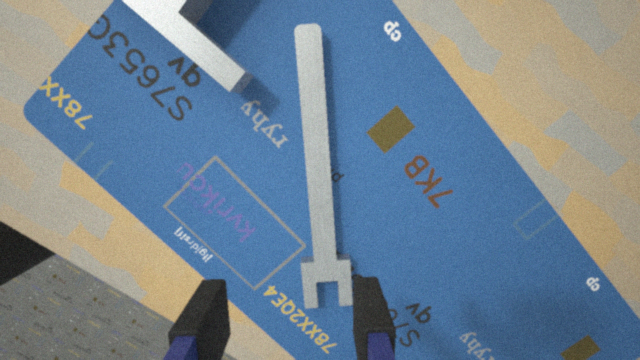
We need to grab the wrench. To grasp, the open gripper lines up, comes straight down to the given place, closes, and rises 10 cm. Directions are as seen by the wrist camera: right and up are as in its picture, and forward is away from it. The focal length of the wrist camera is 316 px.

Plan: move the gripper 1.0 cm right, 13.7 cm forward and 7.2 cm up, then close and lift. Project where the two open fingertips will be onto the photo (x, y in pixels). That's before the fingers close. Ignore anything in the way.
(291, 146) and (347, 145)

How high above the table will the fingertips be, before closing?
0.8 cm

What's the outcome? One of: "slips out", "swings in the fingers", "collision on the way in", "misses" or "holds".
holds
